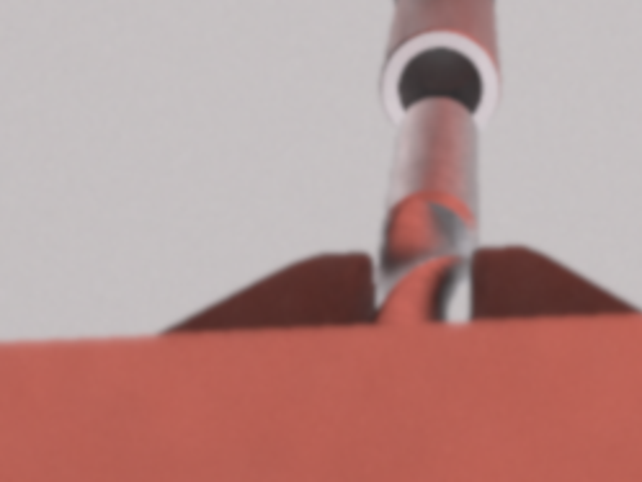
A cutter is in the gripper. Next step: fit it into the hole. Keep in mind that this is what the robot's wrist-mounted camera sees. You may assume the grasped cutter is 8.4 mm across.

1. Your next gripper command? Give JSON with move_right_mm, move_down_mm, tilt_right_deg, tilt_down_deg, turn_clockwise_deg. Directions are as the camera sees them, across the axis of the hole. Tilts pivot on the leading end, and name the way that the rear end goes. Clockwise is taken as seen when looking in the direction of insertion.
{"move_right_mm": 0.0, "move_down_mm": 0.0, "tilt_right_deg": 0, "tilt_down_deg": 0, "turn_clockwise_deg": 0}
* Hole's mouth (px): (440, 88)
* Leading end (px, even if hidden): (437, 135)
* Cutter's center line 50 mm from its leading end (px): (424, 306)
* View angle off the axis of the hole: 14 degrees
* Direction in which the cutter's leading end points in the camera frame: [-0.03, -0.15, 0.99]
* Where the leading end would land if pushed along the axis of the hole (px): (440, 88)
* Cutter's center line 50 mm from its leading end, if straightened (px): (427, 307)
